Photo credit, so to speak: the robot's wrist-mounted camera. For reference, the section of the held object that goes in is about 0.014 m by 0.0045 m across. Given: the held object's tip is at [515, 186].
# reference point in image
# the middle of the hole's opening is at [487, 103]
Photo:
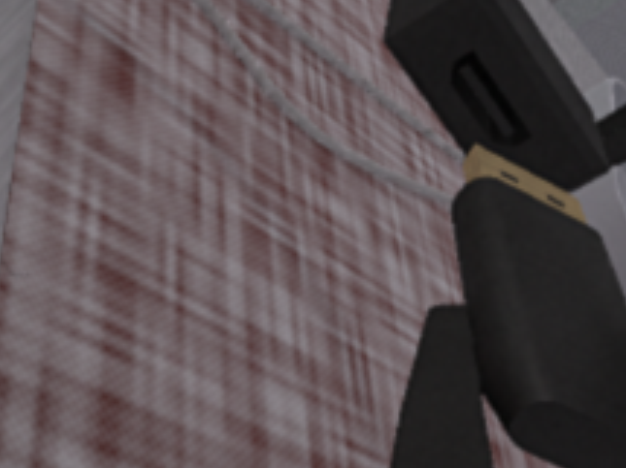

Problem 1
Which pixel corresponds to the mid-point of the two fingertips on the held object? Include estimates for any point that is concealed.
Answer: [555, 326]

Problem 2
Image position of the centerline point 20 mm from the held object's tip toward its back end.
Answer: [542, 283]

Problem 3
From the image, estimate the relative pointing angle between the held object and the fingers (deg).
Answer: 0

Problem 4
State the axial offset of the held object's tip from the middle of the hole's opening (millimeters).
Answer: 18.4

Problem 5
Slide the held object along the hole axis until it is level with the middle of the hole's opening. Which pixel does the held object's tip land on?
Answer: [508, 122]

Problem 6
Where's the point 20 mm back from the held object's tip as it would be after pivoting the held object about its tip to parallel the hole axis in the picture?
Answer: [526, 277]

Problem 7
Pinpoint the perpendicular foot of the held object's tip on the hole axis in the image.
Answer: [491, 165]

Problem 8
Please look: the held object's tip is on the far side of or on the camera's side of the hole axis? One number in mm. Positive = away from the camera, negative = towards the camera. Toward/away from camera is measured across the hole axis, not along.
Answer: 2.9

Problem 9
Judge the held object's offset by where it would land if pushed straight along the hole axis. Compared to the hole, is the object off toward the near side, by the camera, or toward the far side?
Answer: Toward the far side, 2.9 mm.

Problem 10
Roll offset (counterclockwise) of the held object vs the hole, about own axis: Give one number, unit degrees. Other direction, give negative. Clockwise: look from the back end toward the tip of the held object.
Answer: 24

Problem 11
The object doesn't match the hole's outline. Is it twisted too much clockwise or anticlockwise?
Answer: anticlockwise

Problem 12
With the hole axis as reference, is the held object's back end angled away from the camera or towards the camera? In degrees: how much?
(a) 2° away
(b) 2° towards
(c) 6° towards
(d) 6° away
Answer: a

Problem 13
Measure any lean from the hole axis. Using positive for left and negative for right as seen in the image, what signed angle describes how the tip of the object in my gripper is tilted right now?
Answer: 4°
